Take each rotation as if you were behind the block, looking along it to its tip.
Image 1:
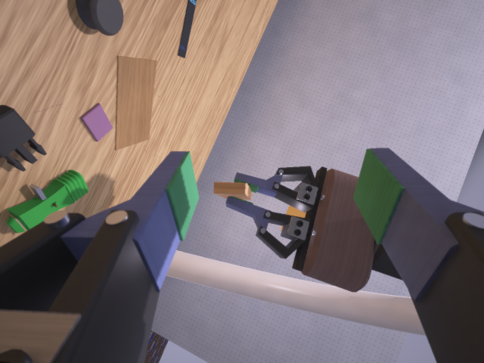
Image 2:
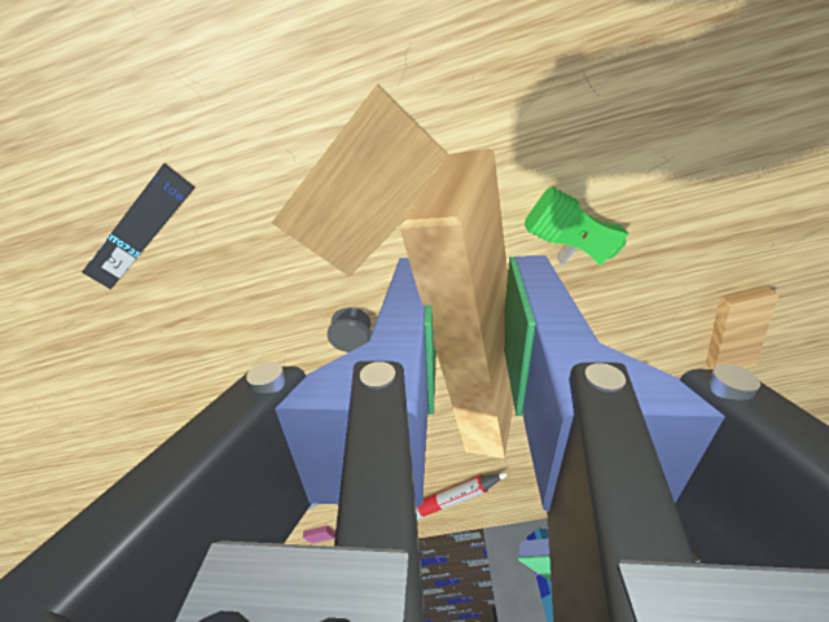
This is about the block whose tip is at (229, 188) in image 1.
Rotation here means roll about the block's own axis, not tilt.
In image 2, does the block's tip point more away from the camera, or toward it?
Away
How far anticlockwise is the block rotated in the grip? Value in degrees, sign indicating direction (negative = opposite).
-15
